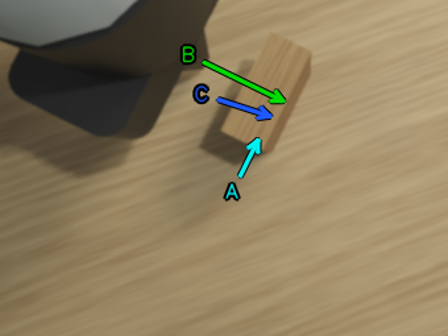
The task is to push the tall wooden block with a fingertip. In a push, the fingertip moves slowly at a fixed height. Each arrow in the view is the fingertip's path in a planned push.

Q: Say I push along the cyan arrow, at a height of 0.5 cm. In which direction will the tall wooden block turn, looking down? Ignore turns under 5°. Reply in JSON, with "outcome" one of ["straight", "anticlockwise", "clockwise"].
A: {"outcome": "straight"}
